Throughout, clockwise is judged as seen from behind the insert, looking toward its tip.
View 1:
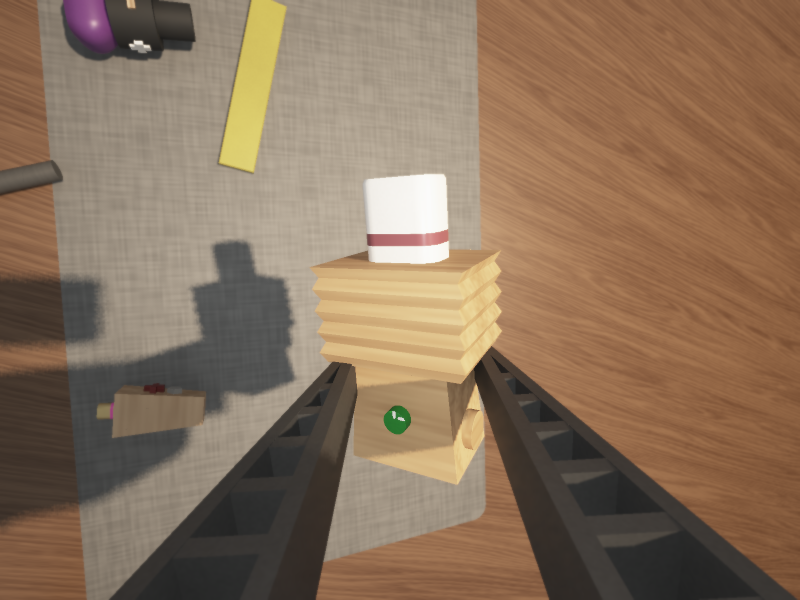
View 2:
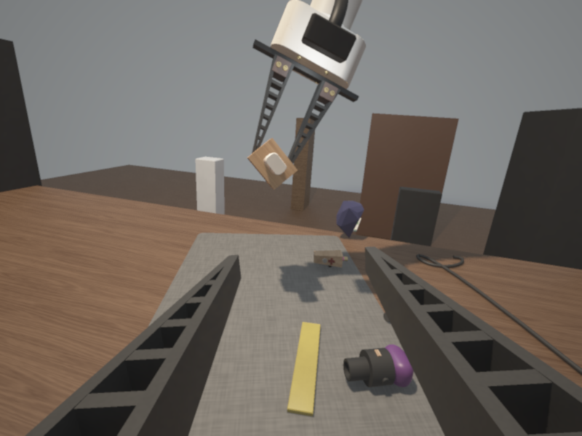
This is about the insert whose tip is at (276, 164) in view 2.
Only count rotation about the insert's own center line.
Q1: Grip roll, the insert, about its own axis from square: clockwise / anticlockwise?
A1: anticlockwise
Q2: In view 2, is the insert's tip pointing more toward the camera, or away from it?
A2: toward
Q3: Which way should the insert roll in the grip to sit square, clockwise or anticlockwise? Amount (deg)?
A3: 27° clockwise
